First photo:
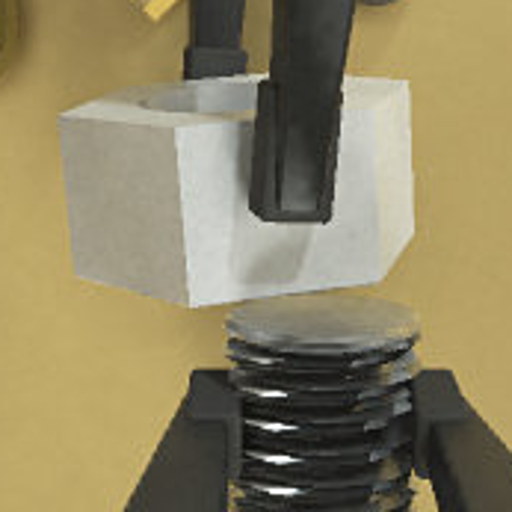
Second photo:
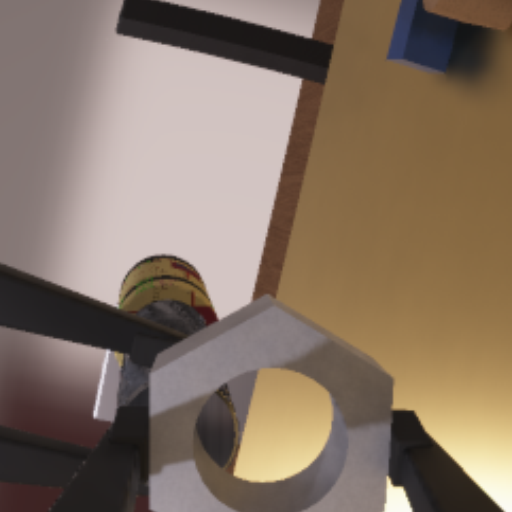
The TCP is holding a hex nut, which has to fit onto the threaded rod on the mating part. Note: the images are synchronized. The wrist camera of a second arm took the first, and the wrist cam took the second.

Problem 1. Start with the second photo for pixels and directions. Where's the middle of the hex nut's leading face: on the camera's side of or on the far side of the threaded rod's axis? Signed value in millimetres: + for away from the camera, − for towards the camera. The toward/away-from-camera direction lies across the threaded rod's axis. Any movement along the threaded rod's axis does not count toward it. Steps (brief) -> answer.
The second photo: leading end at [264, 416], threaded rod at [177, 436]
The first photo: leading end at [248, 255], threaded rod at [321, 314]
Let g be the gap along the axis, d the offset away from the second photo's camera, and s the offset to the right in the second photo
s ≈ 16.3 mm
In the second photo it looks -2.0 mm out along the axis: 0.31 g + 0.94 d - 0.15 s = -2.0
In the first photo it looks 7.5 mm out along the axis: 0.97 g + 0.11 d + 0.19 s = 7.5
Solving: g = 4.7 mm, d = -1.1 mm
So: -1.1
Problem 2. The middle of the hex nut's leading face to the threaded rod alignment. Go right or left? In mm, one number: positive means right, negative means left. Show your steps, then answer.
Leading end at [264, 416], threaded rod at [177, 436]
Gap along the axis ≈ 4.6 mm
Pushed straight on, it lands at [261, 409]
Its miss has a component of 88.2 px right
Scale that way ≈ 5.41 px/mm
Offset = 88.2 / 5.41 = 16.3 mm
So: -16.3
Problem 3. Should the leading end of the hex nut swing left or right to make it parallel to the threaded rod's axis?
Left
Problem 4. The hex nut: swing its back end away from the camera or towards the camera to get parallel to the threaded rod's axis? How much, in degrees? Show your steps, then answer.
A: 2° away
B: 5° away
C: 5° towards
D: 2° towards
If it were straight, the hex nut would be seen about 18° from end-on
It's seen about 13° from end-on
Its back end leans 18 - 13 = 5° towards the camera, so its leading end points away from the camera
So: B
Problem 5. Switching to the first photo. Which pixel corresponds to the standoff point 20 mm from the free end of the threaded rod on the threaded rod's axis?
[320, 143]
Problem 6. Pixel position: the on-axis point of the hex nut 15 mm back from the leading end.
[240, 138]
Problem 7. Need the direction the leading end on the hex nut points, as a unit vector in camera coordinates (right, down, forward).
[0.07, 0.93, 0.37]
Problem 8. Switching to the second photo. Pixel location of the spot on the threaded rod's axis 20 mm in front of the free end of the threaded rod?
[180, 473]
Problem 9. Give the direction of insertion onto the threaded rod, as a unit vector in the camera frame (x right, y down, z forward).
[-0.05, -0.29, 0.95]
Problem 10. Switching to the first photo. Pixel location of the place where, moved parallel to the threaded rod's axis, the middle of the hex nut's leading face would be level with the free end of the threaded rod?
[249, 290]
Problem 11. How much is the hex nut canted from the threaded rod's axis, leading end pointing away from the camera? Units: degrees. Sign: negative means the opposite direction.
5
